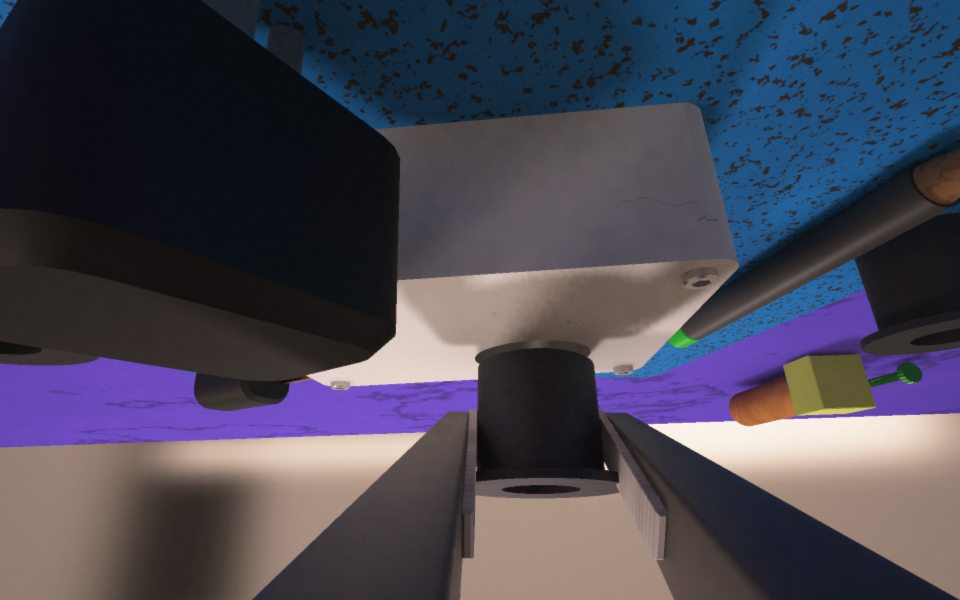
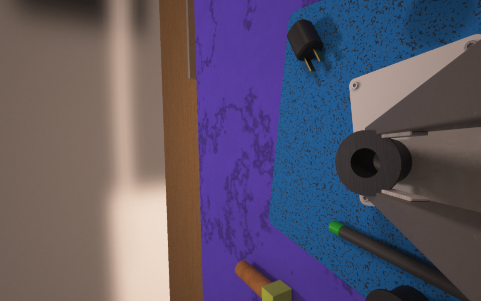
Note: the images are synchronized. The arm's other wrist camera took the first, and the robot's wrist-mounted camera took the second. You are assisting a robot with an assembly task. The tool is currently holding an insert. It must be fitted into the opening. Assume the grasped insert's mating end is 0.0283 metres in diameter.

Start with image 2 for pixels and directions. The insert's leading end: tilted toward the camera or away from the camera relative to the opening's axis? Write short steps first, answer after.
If it were straight, the insert would be seen about 30° from end-on
It's seen about 24° from end-on
Its tail end leans 30 - 24 = 6° toward the camera, so its leading end points away from the camera
So: away
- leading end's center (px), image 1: [535, 369]
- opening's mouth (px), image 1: [532, 356]
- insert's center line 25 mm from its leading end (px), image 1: [540, 476]
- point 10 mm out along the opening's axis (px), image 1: [535, 396]
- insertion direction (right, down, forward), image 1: [-0.04, -0.93, 0.36]
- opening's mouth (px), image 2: [388, 160]
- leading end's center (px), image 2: [387, 161]
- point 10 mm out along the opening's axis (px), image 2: [379, 161]
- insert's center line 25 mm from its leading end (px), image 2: [367, 162]
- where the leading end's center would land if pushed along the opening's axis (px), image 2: [390, 161]
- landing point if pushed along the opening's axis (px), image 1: [534, 355]
